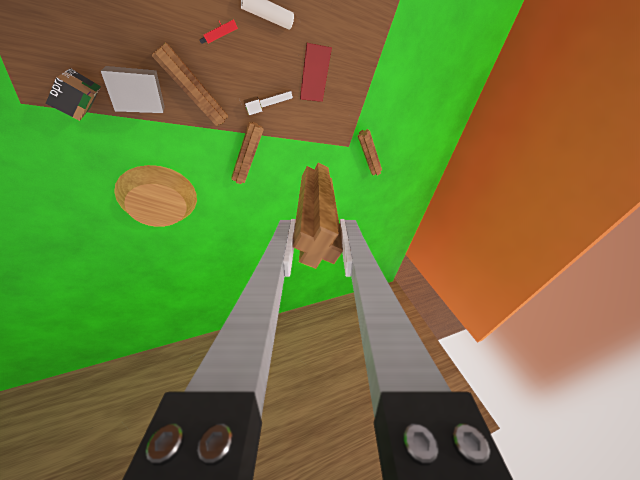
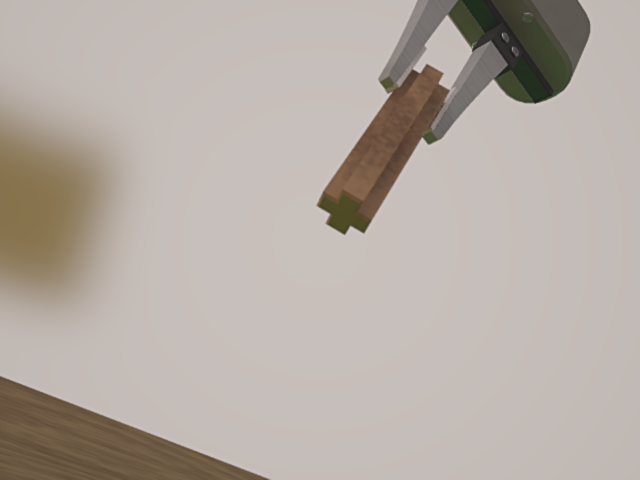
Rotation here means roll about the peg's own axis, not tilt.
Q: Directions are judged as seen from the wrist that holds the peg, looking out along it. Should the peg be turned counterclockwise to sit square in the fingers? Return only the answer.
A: Yes
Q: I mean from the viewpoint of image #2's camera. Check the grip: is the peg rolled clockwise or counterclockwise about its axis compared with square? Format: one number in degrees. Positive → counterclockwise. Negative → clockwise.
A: +27
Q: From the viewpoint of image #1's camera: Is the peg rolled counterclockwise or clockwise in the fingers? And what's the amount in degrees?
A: Clockwise, 27°
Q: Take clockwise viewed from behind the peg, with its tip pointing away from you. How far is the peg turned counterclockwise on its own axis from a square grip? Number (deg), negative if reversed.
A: -27
